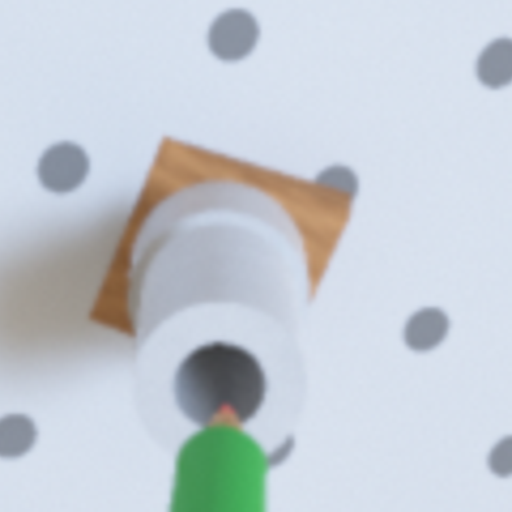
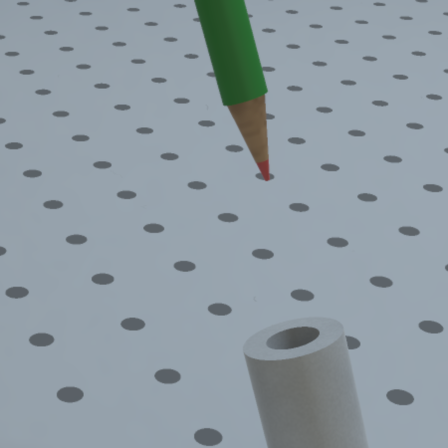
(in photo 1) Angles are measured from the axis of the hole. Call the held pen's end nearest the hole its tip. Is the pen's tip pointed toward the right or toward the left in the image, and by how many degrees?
Toward the right, 2°
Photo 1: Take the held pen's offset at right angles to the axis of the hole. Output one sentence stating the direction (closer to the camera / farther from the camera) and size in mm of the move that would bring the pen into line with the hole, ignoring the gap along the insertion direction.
Move it 9.3 mm farther from the camera.
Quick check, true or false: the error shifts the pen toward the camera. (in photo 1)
True
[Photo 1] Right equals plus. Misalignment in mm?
0.9 mm
